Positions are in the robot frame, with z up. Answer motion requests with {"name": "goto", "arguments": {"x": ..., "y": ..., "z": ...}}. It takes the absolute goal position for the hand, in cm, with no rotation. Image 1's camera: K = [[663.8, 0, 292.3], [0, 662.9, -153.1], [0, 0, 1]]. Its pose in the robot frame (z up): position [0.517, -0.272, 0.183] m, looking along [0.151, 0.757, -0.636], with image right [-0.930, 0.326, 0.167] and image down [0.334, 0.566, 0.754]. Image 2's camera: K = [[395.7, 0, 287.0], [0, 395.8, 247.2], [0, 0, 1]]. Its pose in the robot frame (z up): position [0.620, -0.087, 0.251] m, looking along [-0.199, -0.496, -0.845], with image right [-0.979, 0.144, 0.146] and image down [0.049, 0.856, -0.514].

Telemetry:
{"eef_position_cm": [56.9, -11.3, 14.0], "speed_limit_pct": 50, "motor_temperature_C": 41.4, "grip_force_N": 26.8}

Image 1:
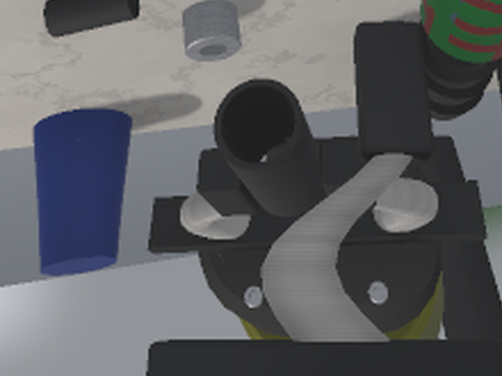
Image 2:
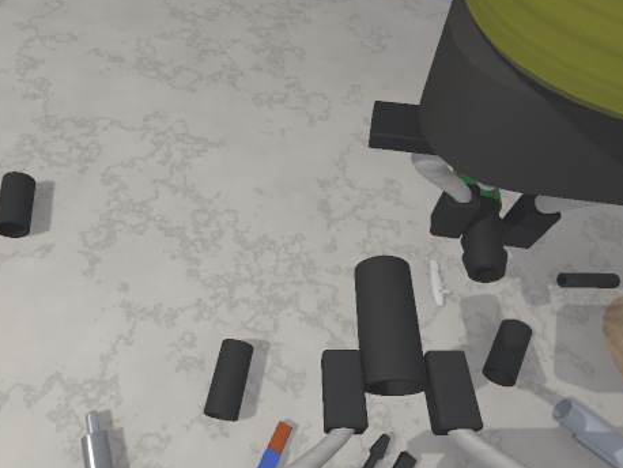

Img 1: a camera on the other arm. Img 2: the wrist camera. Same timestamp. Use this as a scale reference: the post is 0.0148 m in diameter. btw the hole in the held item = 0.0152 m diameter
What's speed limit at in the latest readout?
50%
